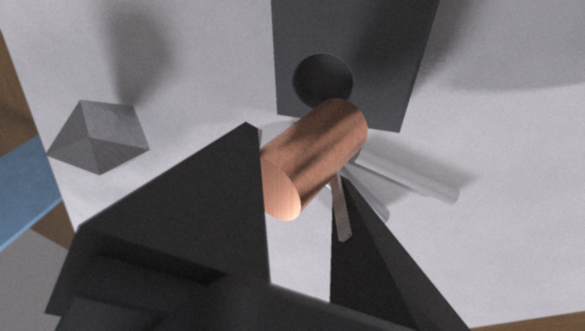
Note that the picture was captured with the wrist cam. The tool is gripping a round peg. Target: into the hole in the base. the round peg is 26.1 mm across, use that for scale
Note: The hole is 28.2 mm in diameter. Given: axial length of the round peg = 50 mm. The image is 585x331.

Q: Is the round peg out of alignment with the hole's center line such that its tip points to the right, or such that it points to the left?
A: Right
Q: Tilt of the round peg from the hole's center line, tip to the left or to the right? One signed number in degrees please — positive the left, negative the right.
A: -21
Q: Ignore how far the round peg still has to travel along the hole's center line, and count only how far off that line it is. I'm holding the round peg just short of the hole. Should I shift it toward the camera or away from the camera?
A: I should shift it toward the camera.
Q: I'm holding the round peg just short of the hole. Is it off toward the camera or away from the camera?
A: It's off away from the camera.
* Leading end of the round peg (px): (340, 126)
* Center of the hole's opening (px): (322, 83)
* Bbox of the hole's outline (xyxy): [294, 54, 352, 109]
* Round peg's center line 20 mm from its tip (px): (316, 147)
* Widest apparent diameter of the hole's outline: 60 px
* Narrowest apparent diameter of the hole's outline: 54 px
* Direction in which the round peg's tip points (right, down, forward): [0.59, -0.52, 0.63]
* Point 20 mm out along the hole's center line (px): (313, 106)
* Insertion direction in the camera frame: [0.27, -0.67, 0.69]
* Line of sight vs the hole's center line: 30°
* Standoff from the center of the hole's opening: 17.6 mm
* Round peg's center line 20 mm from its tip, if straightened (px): (332, 155)
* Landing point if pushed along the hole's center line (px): (345, 105)
